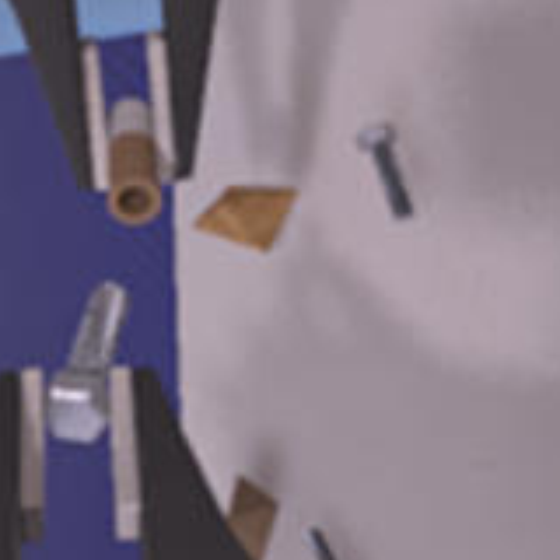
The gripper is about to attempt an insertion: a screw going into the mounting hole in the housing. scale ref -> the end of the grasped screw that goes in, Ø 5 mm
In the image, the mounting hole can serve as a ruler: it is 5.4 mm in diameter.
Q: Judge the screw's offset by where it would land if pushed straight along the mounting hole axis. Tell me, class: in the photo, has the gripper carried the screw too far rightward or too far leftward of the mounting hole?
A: It has carried it too far leftward.
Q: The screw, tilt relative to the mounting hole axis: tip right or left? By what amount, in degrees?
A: right, 13.0°
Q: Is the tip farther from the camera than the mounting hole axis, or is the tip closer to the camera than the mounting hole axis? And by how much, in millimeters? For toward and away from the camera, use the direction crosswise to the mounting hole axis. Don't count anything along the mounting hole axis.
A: closer, 5 mm
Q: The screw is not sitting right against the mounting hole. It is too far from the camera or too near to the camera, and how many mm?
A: Too near to the camera, by 5 mm.
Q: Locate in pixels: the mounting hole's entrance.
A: (134, 201)
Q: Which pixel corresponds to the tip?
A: (111, 298)
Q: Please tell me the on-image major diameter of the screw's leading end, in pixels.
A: 37 px
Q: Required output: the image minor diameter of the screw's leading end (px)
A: 28 px
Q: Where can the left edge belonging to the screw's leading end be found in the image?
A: (93, 296)
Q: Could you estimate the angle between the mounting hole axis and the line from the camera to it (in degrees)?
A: 33.1°
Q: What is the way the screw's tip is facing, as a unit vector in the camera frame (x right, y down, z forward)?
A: [0.21, -0.65, 0.73]
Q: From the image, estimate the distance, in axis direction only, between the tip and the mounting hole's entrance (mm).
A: 30 mm
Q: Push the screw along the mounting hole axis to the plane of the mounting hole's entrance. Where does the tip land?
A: (108, 176)
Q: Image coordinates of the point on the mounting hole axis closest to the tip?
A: (141, 324)
